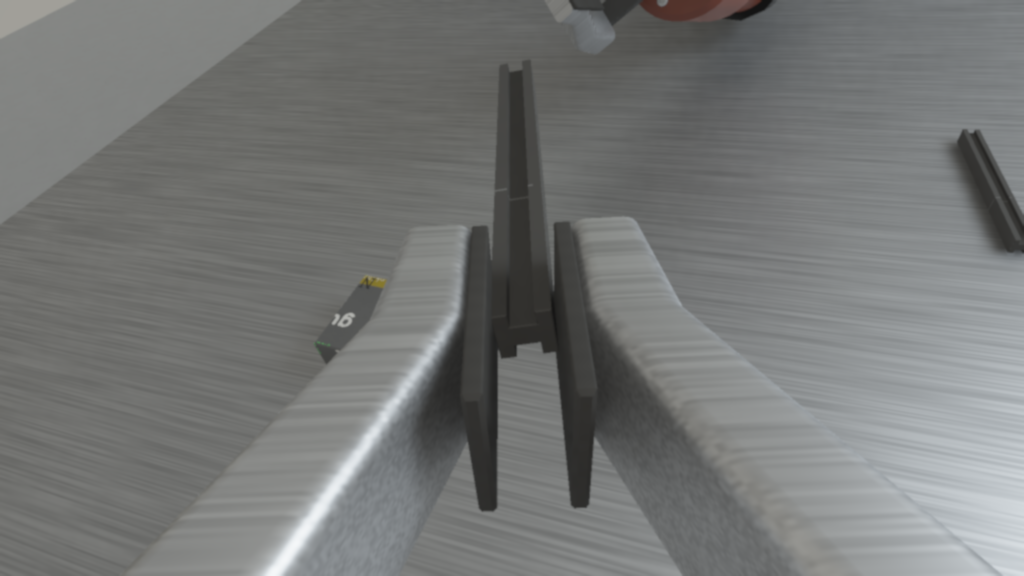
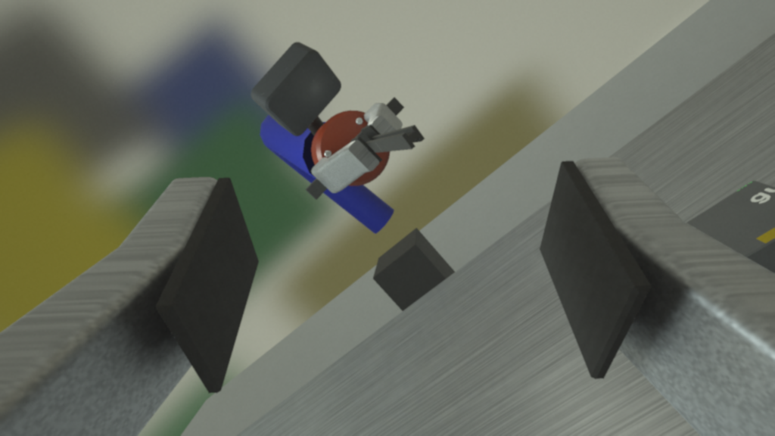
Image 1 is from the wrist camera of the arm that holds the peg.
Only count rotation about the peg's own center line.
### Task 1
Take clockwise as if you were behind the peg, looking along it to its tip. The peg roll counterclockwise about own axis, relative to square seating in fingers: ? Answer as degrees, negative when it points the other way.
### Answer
+7
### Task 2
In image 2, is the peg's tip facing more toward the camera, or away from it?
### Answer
toward
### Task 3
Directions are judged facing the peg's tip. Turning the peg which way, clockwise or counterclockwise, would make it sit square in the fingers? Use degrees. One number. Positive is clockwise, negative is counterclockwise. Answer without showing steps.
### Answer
-7
